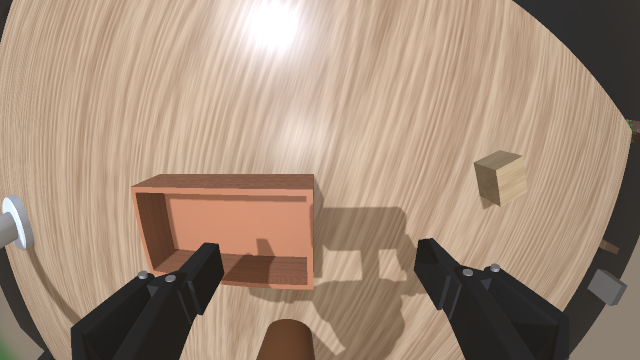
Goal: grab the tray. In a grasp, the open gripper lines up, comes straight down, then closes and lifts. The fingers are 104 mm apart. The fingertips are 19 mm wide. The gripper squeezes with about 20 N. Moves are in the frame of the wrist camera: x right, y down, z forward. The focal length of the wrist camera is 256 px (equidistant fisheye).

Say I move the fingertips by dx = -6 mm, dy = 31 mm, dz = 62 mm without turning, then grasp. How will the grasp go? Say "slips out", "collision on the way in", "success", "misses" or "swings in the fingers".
collision on the way in
